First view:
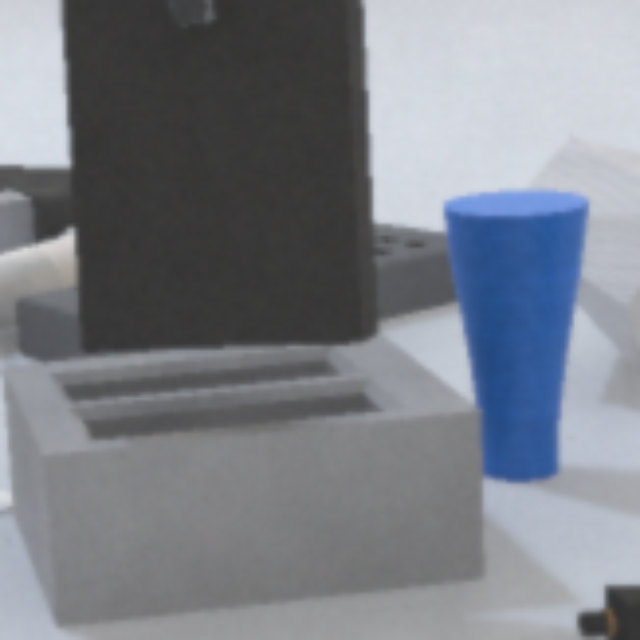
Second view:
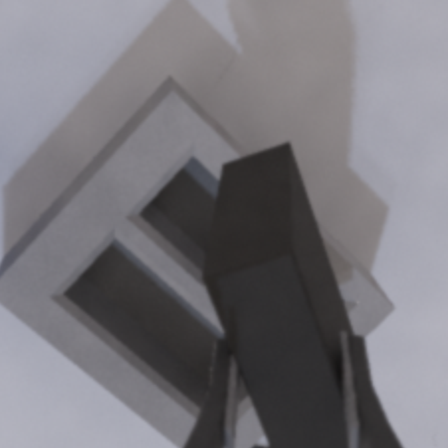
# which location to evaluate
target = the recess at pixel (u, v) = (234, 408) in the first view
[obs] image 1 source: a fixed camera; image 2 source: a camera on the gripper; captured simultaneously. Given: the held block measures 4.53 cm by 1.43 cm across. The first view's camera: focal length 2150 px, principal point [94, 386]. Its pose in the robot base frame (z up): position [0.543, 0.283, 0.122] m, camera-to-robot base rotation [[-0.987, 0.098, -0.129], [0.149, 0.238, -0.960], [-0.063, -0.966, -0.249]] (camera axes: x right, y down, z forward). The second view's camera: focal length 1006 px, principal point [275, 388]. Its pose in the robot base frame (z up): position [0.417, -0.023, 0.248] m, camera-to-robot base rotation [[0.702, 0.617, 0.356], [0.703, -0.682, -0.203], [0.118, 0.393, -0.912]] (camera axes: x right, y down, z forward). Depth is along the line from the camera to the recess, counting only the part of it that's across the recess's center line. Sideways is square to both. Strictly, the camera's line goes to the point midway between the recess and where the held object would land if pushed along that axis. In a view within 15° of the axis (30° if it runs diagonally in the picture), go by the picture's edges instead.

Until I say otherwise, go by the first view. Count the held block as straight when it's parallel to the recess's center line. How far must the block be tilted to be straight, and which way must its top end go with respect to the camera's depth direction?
9 degrees, top end toward the camera
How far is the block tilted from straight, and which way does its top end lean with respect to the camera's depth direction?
9 degrees, top end away from the camera
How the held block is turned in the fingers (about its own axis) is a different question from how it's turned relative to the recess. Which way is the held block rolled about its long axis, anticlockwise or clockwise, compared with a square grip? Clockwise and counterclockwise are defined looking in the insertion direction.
anticlockwise
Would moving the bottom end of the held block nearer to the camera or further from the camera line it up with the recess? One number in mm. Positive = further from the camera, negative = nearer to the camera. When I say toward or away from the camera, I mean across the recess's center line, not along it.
+10.3
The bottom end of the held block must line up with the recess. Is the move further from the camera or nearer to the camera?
further
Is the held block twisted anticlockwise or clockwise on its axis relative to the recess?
clockwise
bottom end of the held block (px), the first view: [230, 344]
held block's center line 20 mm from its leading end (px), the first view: [223, 218]
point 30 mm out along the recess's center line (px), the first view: [225, 229]
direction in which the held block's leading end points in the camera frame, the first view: [0.06, 0.99, 0.10]
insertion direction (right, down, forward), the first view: [0.06, 0.97, 0.25]
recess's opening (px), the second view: [245, 261]
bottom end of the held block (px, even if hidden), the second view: [291, 252]
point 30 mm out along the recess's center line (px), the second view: [259, 303]
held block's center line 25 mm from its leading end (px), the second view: [292, 298]
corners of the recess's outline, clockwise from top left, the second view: [193, 157], [346, 303], [292, 356], [137, 216]
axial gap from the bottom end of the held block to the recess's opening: 13.4 mm
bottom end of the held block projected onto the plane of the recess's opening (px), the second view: [283, 236]
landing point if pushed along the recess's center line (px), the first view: [234, 425]
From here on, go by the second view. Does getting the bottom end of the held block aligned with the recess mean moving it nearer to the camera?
no
